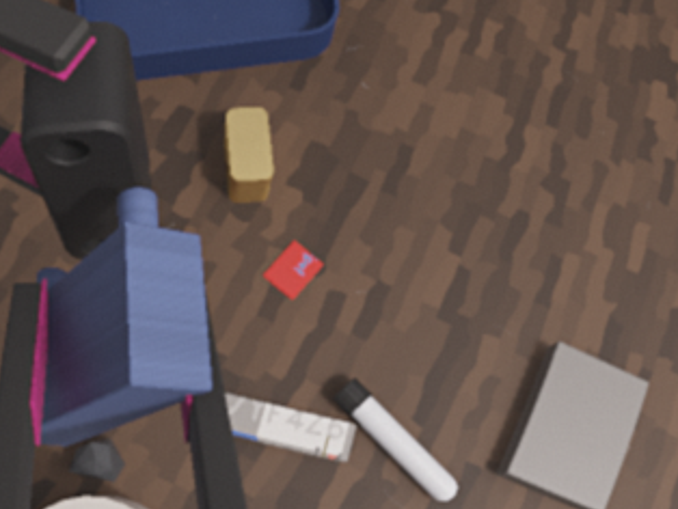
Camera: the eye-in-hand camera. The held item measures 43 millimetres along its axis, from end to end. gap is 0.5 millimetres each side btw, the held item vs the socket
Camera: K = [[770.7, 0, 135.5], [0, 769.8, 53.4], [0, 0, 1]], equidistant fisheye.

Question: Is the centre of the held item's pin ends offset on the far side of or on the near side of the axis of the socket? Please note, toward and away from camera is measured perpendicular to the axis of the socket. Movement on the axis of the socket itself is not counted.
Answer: far side

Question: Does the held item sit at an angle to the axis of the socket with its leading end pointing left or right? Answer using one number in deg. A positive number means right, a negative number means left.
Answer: 0

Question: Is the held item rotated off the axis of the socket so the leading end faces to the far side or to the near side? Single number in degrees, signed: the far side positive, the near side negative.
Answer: -2
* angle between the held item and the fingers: 32°
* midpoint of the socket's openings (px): (85, 205)
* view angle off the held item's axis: 66°

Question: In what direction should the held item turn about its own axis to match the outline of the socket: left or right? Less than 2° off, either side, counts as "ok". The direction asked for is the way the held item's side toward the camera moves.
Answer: left

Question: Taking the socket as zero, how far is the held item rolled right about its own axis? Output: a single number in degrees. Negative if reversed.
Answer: 33
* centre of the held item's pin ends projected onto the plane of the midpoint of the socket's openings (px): (89, 212)
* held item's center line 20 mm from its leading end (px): (90, 320)
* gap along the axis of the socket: 7 mm
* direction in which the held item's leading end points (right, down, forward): [-0.04, -0.79, 0.62]
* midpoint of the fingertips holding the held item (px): (109, 300)

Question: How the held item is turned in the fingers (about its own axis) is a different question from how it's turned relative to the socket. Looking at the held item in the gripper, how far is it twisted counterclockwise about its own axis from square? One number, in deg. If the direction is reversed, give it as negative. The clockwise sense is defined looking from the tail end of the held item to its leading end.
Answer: -26
